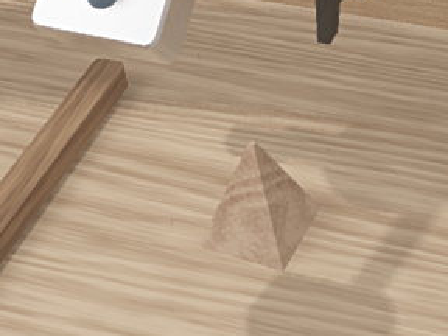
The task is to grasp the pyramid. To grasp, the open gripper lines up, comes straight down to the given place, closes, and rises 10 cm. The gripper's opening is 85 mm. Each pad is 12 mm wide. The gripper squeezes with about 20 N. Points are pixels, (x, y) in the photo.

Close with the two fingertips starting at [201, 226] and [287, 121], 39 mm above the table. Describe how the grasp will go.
It's held firmly, and lifts cleanly.
